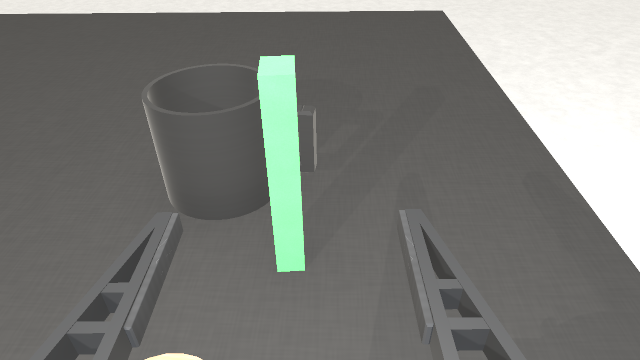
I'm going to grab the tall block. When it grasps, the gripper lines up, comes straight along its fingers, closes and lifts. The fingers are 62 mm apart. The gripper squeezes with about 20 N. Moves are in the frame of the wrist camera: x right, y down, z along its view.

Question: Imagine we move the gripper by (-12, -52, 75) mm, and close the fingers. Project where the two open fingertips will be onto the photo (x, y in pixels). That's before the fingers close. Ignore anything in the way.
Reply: (208, 92) and (343, 90)

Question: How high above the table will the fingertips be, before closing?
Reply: 108 mm

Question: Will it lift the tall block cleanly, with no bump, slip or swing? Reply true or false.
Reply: true
